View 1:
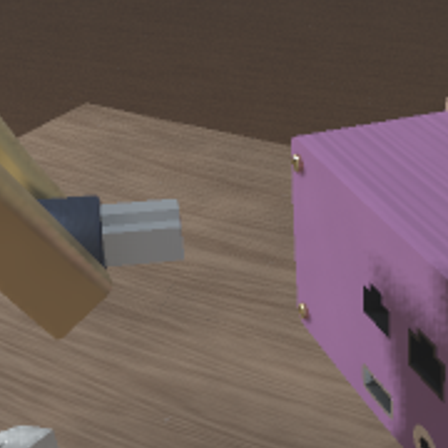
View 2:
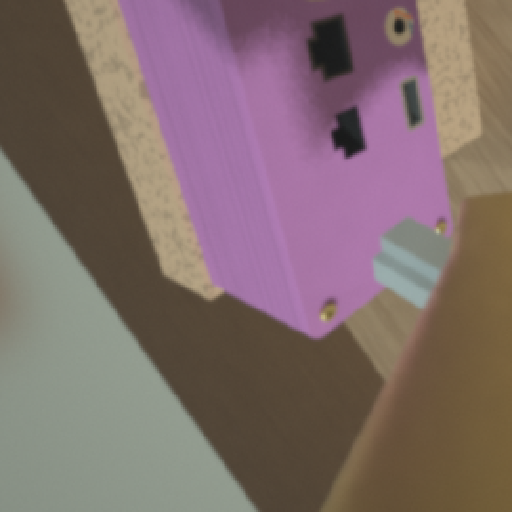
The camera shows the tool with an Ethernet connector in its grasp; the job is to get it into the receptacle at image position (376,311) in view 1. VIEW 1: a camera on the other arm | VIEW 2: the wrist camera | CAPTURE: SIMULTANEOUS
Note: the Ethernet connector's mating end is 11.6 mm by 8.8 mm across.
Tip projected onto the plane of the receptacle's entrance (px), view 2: [272, 206]
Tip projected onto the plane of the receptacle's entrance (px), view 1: [358, 194]
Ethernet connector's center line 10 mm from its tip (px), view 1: [128, 235]
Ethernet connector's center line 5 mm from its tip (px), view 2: [416, 262]
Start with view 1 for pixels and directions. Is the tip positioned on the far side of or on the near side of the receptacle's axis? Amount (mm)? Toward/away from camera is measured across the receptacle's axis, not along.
6.1 mm to the near side
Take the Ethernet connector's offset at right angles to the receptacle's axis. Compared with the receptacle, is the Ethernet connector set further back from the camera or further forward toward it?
Further forward
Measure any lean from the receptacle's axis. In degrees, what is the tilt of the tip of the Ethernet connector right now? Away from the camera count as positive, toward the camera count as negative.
-9°
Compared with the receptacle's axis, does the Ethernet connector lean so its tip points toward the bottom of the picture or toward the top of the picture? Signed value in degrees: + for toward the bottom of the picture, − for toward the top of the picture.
7
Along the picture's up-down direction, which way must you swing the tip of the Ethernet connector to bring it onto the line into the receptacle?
Upward
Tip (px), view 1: [180, 230]
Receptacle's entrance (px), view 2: [351, 132]
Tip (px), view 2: [396, 250]
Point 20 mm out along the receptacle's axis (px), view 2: [411, 145]
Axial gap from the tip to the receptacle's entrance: 37.5 mm
